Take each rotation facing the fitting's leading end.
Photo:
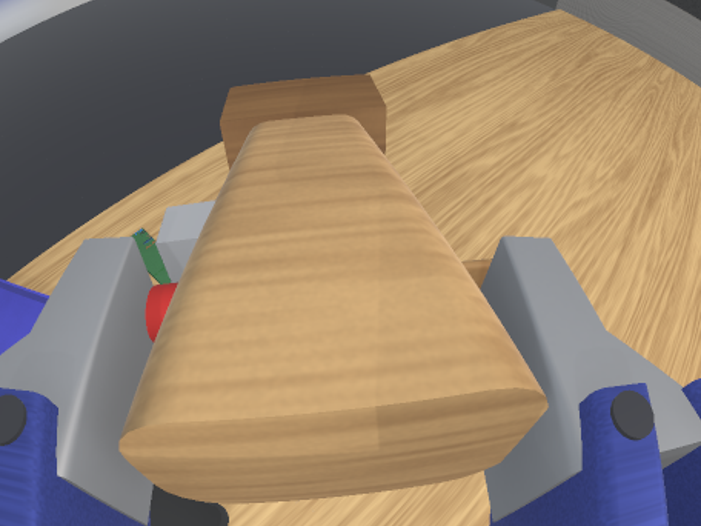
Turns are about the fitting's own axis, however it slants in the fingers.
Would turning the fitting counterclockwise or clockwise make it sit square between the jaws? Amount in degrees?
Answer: Counterclockwise, 4°

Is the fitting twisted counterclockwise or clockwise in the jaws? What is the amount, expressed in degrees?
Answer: Clockwise, 4°
